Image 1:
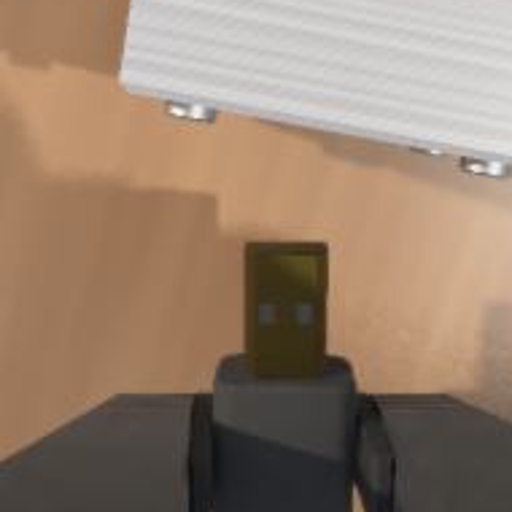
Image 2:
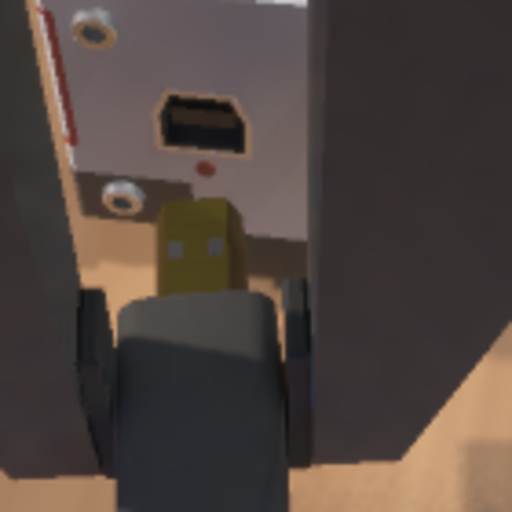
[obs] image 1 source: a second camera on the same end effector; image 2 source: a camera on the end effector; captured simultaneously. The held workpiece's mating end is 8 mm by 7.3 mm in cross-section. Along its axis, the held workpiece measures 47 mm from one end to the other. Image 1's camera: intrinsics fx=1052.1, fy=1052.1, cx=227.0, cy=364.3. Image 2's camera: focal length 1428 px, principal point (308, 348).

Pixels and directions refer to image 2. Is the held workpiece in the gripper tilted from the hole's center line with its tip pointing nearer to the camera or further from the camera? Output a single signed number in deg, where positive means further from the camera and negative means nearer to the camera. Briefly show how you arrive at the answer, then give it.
If it were straight, the held workpiece would be seen about 54° from end-on
It's seen about 53° from end-on
Its rear end leans 54 - 53 = 1° nearer to the camera, so its tip points further from the camera
Answer: 1
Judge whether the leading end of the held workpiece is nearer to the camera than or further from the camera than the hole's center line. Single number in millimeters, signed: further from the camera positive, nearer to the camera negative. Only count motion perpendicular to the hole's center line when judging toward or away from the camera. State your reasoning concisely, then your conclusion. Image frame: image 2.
Image 2: tip at (199, 221), hole at (202, 124)
Image 1: tip at (286, 246), hole at (293, 118)
Let g be the gap along the axis, d the offset away from image 2's camera, and s the offset to the right in image 2
s ≈ 1.7 mm
In image 2 it looks 8.7 mm out along the axis: 0.77 g + 0.64 d = 8.7
In image 1 it looks 11.7 mm out along the axis: 1.0 g - 0.02 d - 0.01 s = 11.7
Solving: g = 11.7 mm, d = -0.5 mm
Answer: -0.5
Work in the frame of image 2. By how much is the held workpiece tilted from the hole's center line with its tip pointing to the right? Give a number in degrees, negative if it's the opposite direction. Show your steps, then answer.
Tip at (199, 221)
20 mm back along its center line: (203, 409)
If it were straight, that would be at (160, 408)
The difference has a component of 42.2 px to the right
At about 11.8 px/mm, that's 42.2 / 11.8 = 3.6 mm
Its rear end leans asin(3.6 / 20) = 10° that way, so its tip points to the left
Answer: -10
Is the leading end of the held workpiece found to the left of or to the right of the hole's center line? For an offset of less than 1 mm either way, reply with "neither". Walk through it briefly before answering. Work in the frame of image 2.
Tip at (199, 221), hole at (202, 124)
Gap along the axis ≈ 11.7 mm
Pushed straight in, it lands at (219, 125)
Its miss has a component of 17.2 px to the right
Scale that way ≈ 10.39 px/mm
Offset = 17.2 / 10.39 = 1.7 mm
Answer: Right
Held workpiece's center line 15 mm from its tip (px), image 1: (284, 398)
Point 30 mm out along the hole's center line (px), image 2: (144, 389)
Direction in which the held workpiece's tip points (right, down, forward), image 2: [-0.06, -0.85, 0.53]
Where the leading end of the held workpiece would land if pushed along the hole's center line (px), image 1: (311, 122)
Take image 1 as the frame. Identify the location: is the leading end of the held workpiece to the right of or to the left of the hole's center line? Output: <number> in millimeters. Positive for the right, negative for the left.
1.7
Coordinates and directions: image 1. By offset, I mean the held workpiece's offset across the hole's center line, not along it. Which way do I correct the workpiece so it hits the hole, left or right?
left
